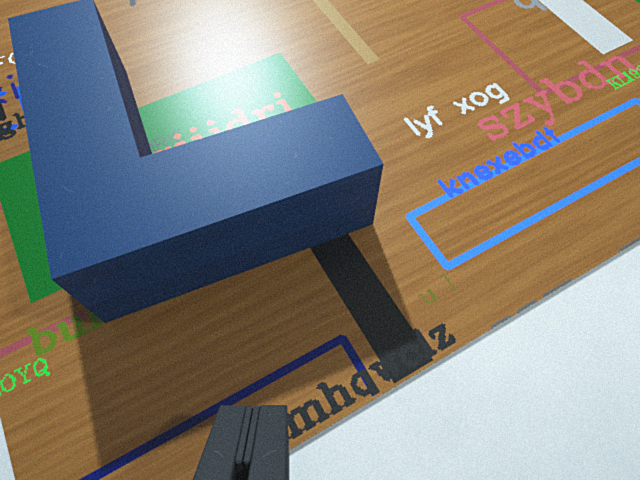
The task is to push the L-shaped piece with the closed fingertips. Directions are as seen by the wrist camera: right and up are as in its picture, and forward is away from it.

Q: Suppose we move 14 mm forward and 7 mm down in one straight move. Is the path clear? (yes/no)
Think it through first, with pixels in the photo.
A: Path of the gripper's tip: [255, 433] to [263, 440]
Height above the table: 12 mm to -3 mm
After 7 mm, a finger hits the table at [289, 461].
Answer: no

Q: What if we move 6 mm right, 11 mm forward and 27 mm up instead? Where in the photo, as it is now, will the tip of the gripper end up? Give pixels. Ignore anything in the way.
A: [285, 307]
